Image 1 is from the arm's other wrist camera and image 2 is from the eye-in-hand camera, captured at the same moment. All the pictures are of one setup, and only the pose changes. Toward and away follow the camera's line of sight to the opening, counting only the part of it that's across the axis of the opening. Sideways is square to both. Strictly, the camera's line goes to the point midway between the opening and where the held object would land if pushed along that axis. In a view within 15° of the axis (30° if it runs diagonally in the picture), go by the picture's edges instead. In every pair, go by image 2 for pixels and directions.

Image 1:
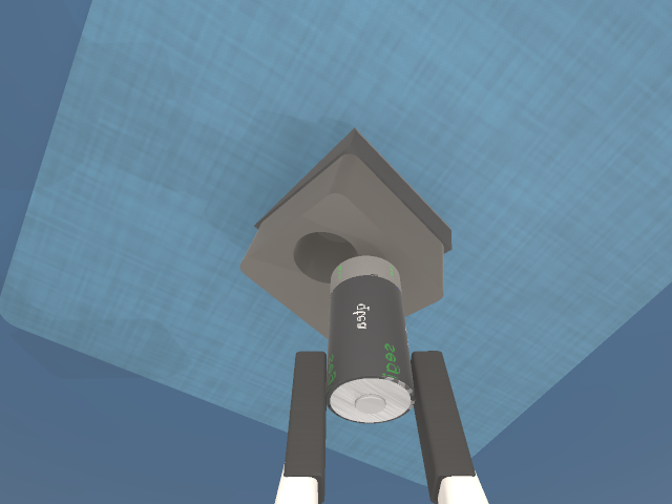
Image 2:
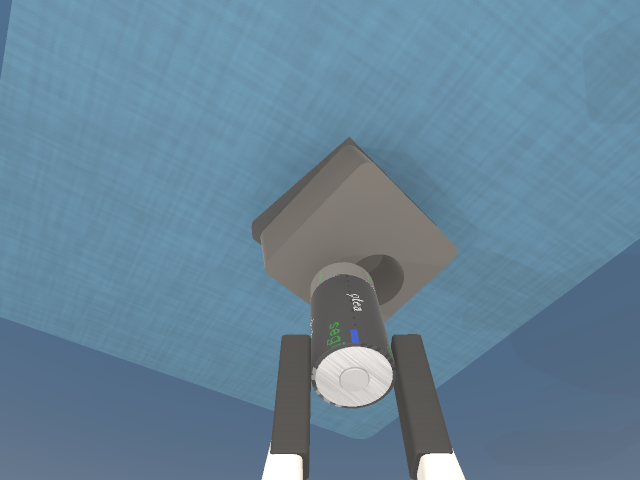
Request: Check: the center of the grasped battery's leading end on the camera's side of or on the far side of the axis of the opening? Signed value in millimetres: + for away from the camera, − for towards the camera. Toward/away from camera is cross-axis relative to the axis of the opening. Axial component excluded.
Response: -9.0
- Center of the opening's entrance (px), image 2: [375, 281]
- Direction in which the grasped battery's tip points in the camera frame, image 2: [-0.02, -0.42, 0.91]
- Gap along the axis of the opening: 7.3 mm

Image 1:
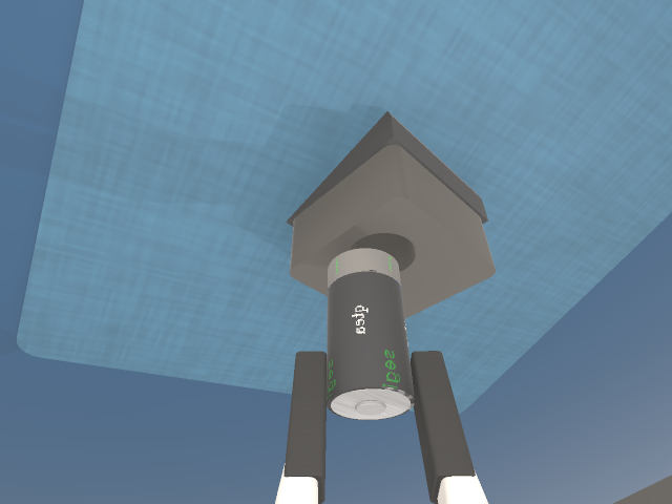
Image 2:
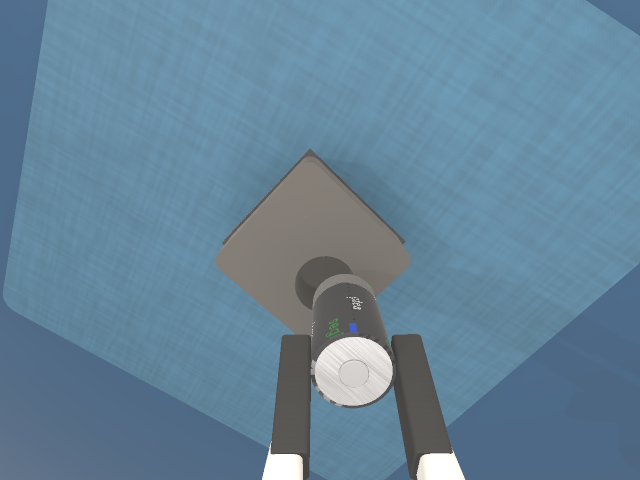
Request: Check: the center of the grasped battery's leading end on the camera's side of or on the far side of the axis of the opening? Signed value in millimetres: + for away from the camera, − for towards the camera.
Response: +4.6
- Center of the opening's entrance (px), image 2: [325, 285]
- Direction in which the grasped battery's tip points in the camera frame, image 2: [0.00, -0.27, 0.96]
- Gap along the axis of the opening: 10.0 mm

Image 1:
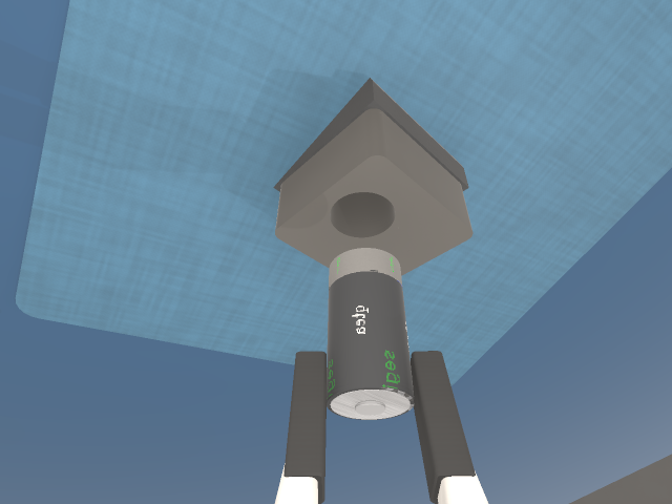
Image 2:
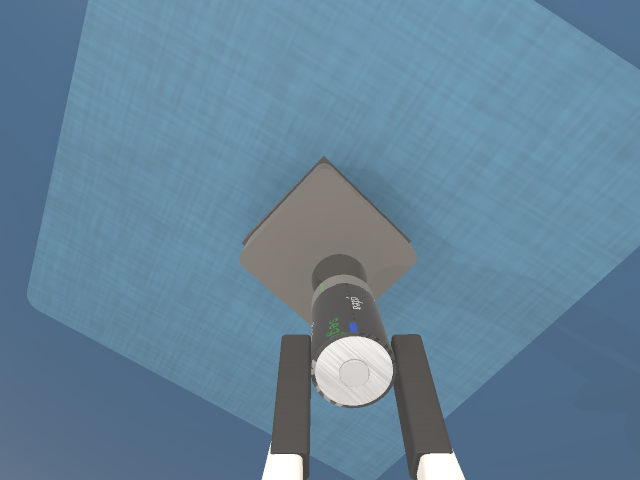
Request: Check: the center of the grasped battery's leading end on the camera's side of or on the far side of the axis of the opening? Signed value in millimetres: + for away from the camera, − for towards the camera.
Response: 0.0
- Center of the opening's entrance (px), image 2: [339, 280]
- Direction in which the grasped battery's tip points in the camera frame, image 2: [-0.01, -0.26, 0.97]
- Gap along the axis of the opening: 27.1 mm

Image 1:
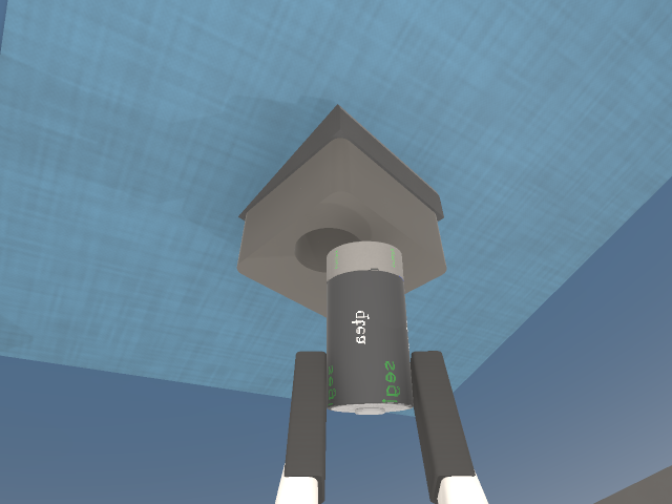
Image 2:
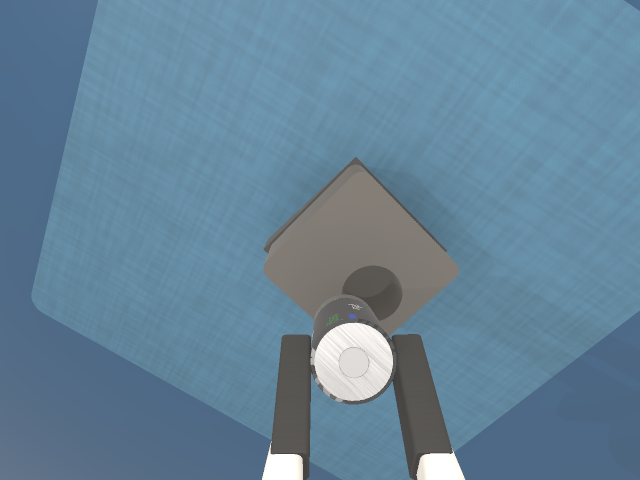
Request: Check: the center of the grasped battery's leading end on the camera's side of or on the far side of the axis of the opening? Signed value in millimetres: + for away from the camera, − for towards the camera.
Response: +6.7
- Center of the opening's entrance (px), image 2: [372, 294]
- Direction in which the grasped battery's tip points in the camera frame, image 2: [0.01, -0.01, 1.00]
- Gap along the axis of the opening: 10.4 mm

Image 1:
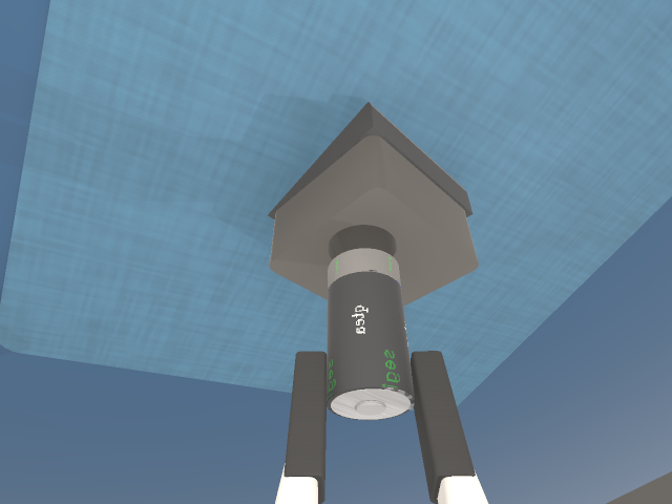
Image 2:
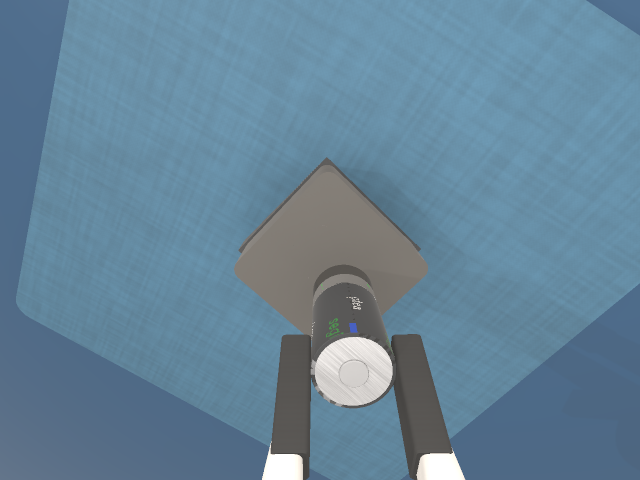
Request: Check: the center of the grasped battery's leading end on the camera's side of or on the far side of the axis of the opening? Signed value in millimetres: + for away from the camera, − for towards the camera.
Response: 0.0
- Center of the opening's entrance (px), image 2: [342, 293]
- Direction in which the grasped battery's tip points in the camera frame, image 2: [0.00, -0.27, 0.96]
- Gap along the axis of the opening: 10.4 mm
